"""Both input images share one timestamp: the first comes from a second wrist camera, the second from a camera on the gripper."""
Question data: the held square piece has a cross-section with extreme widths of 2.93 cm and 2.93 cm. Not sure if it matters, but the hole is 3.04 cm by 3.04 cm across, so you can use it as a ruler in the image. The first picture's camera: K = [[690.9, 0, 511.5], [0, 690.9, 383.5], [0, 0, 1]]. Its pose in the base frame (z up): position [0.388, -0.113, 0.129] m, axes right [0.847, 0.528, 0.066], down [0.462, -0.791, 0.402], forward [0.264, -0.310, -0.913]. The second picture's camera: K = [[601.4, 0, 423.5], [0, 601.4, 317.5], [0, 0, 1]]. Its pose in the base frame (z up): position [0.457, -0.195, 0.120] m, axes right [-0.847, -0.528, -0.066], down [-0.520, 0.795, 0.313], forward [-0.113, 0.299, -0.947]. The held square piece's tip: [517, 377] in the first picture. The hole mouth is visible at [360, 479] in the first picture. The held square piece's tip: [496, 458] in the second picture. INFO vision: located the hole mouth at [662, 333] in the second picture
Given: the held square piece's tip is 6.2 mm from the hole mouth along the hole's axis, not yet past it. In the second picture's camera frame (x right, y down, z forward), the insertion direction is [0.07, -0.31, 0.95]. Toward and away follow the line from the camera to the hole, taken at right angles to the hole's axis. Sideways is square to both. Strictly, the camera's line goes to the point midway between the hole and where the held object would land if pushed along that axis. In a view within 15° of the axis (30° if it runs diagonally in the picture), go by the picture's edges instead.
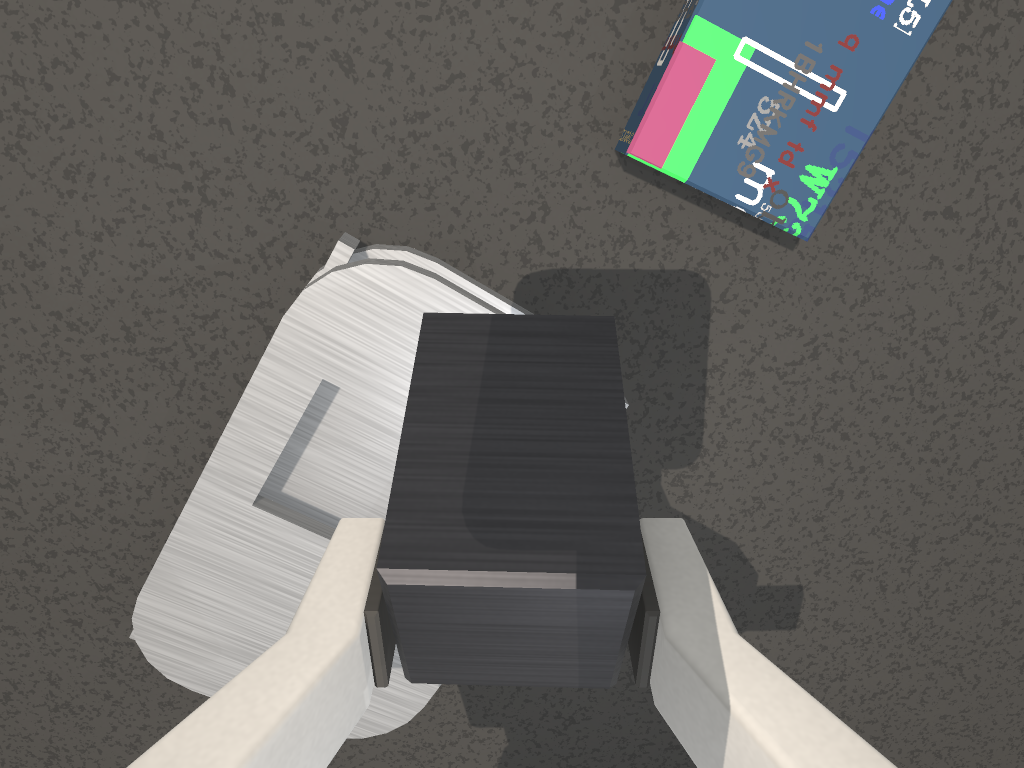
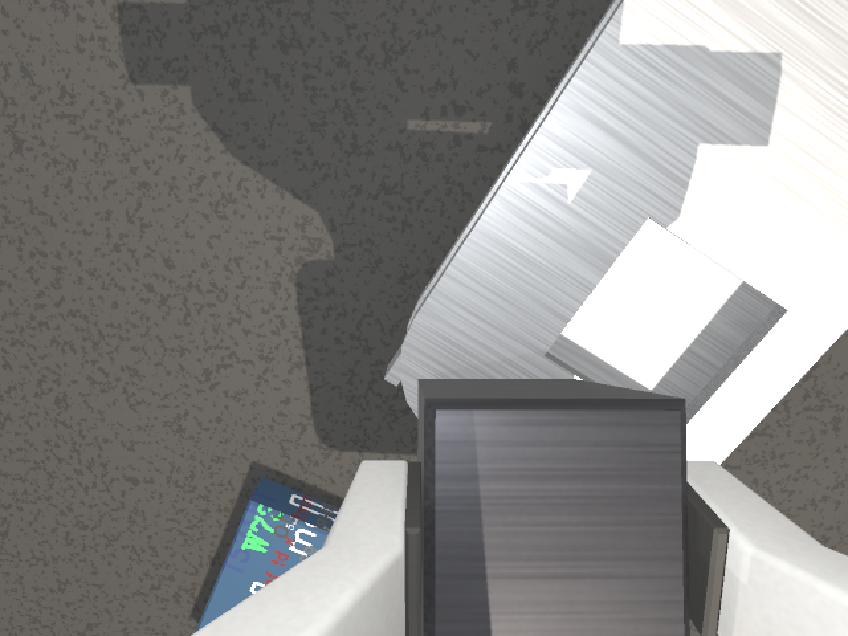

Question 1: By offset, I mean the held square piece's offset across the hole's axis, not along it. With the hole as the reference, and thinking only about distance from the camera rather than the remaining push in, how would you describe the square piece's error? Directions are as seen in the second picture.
Further from the camera than the target
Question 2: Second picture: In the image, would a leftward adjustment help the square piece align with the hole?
No
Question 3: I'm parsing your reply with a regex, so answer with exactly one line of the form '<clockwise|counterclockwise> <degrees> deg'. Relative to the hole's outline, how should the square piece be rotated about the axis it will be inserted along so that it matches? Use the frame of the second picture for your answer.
clockwise 32 deg
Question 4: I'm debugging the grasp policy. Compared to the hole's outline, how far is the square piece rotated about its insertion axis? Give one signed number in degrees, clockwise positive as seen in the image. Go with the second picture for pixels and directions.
-32°
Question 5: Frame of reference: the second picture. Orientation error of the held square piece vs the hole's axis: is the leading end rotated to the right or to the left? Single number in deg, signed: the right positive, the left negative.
-13
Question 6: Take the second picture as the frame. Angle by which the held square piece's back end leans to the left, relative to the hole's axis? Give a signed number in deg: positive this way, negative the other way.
-13
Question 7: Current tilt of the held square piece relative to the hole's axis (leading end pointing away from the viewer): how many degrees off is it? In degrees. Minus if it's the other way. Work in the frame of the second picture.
+18
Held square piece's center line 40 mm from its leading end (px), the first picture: [511, 594]
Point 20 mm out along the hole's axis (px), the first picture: [344, 544]
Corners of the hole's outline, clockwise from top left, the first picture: [322, 378], [471, 453], [394, 568], [251, 505]
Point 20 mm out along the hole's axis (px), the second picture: [704, 379]
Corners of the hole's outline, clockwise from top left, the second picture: [649, 217], [788, 310], [675, 437], [543, 355]
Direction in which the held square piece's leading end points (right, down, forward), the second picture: [-0.03, 0.05, 1.00]
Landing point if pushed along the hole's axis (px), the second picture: [495, 441]
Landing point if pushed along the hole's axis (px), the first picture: [515, 363]
